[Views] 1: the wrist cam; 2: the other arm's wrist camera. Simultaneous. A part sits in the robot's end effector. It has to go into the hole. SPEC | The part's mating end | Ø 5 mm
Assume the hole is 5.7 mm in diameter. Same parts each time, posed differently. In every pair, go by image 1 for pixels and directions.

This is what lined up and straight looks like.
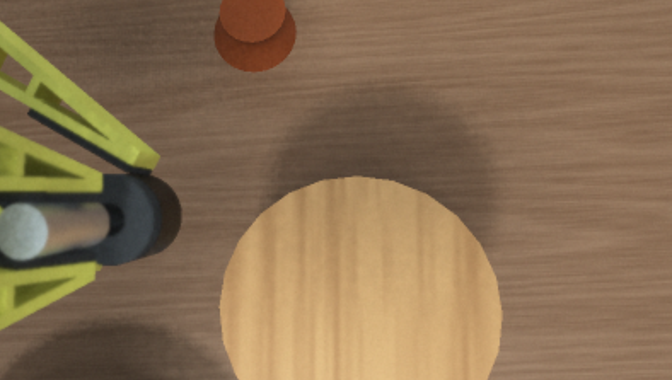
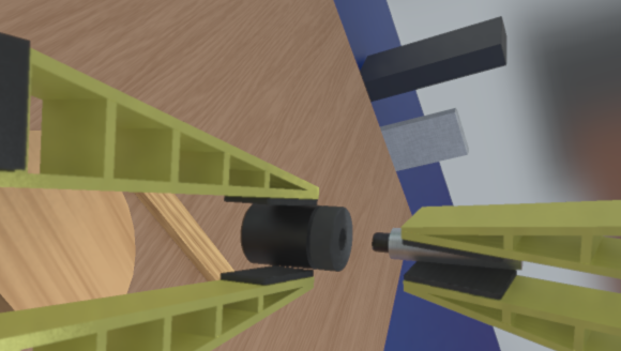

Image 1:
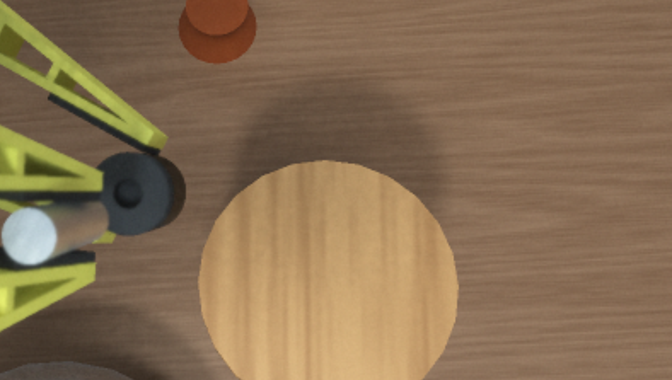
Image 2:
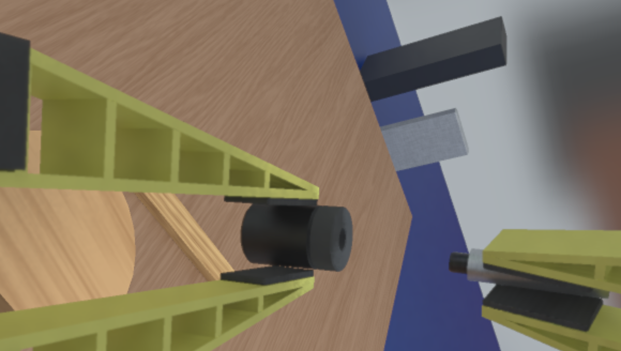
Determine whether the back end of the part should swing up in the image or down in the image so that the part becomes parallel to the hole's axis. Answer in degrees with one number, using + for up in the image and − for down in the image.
+2
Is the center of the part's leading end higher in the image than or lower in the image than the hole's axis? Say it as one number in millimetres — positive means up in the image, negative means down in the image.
-3.5

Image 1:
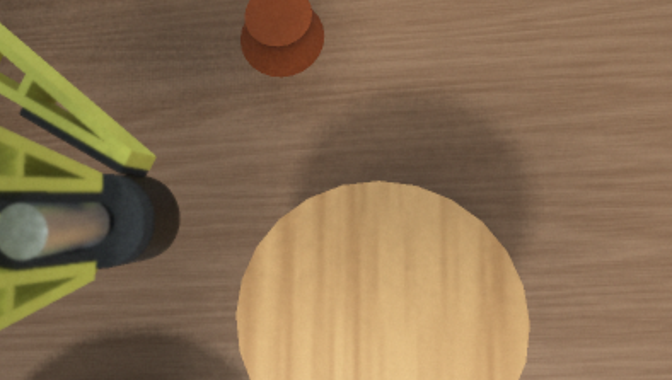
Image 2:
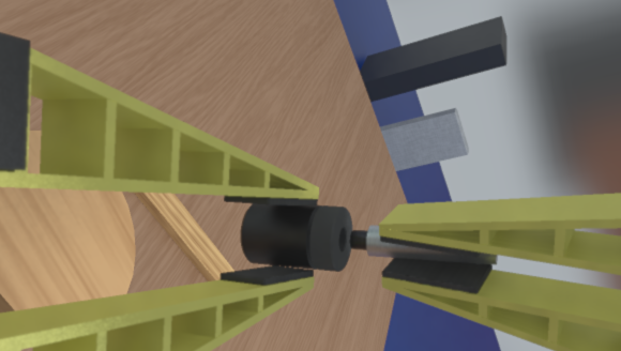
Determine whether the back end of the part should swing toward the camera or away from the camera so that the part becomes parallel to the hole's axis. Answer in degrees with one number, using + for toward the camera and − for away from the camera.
-3
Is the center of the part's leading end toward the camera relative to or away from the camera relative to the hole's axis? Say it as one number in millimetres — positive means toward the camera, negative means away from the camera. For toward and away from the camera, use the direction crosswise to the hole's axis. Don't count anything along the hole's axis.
+0.3

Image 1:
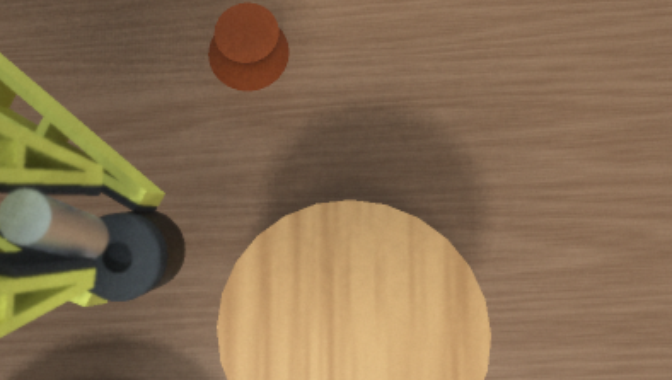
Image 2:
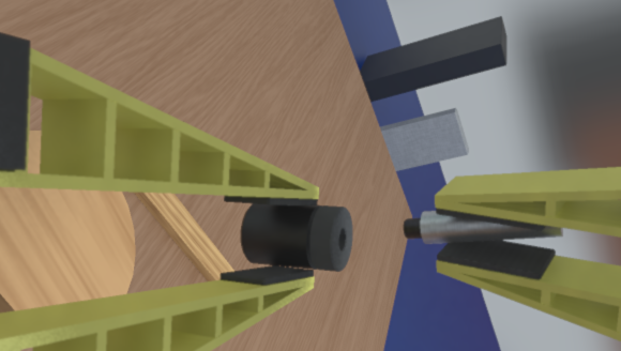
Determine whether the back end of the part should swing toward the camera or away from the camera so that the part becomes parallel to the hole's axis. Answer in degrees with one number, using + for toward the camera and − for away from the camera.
-3
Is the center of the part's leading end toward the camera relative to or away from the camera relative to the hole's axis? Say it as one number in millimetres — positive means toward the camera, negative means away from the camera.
+1.2

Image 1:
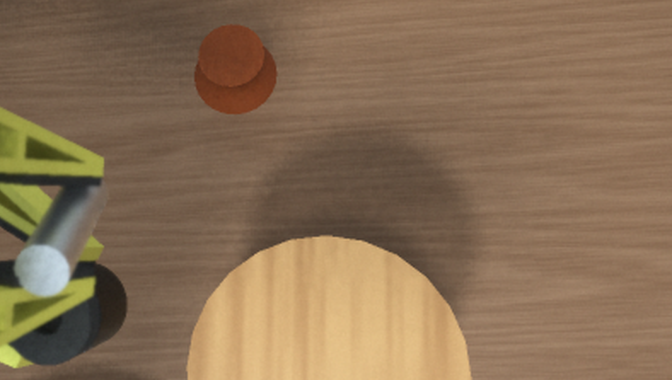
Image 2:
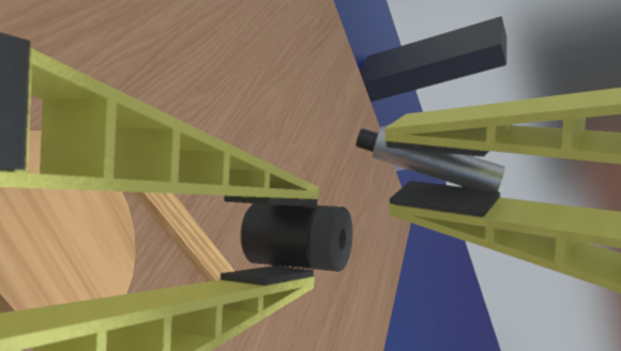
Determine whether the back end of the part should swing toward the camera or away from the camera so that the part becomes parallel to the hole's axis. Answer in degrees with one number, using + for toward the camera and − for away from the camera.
-1
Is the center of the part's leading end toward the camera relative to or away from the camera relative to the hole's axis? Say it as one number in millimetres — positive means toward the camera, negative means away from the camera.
+14.4
